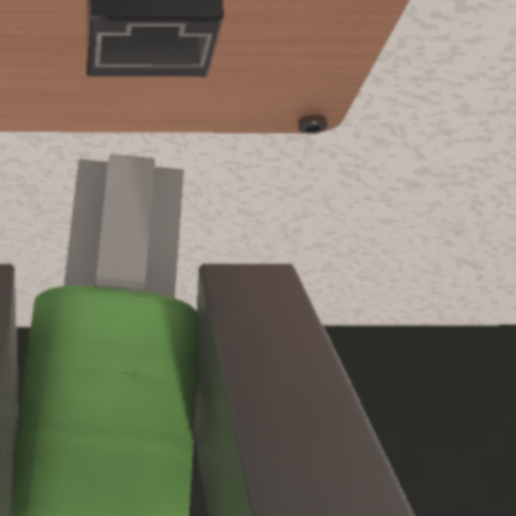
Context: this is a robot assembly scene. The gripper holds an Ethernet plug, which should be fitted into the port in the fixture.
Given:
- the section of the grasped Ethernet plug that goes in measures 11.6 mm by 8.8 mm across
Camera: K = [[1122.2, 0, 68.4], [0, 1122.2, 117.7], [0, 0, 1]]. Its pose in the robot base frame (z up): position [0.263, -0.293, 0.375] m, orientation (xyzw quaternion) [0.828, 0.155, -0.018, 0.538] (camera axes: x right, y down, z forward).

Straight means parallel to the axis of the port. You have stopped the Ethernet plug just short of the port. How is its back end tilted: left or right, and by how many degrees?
Left, 6°
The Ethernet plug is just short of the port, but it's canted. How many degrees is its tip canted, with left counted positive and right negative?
-6°
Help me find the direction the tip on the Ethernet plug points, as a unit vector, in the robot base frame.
[-0.08, -0.02, -1.00]
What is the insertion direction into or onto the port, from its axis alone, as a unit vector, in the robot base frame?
[-0.19, -0.05, -0.98]
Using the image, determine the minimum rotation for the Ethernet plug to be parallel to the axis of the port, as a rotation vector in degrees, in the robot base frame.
[-1, 6, 0]
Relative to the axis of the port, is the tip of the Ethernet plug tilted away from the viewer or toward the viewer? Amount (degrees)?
1° away
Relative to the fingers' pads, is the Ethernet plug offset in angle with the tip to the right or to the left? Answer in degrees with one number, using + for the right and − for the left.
6
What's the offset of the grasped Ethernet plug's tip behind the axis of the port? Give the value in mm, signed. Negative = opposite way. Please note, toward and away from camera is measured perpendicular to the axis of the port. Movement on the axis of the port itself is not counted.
0
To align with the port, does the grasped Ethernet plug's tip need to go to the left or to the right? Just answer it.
Right
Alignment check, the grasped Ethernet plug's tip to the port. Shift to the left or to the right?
Right
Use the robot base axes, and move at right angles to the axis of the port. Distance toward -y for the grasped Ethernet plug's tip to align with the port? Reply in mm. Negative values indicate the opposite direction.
-1
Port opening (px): (152, 50)
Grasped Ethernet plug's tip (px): (129, 174)
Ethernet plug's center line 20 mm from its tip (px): (113, 350)
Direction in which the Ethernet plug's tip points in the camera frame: [0.11, -0.90, 0.43]
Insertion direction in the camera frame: [0.00, -0.90, 0.43]
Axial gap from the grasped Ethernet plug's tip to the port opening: 16 mm
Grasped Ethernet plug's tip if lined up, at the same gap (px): (156, 174)
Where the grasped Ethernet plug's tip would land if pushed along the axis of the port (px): (126, 50)
